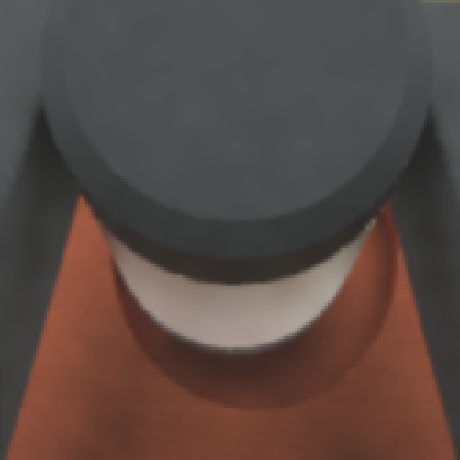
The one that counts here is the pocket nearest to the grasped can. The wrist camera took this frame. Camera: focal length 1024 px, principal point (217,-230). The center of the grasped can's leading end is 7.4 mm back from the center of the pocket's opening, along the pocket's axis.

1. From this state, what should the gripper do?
It's lined up and straight, so slide it straight in.
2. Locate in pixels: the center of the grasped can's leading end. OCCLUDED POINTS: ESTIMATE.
(233,221)
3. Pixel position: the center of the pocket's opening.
(253,241)
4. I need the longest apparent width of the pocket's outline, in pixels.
313
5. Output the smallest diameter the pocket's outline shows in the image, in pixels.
286
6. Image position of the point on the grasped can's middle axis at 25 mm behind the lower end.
(234,171)
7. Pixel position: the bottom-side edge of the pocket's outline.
(257,410)
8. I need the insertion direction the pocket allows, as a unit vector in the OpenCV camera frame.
[0.01, 0.57, 0.82]
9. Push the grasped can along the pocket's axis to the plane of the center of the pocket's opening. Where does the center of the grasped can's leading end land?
(233,233)
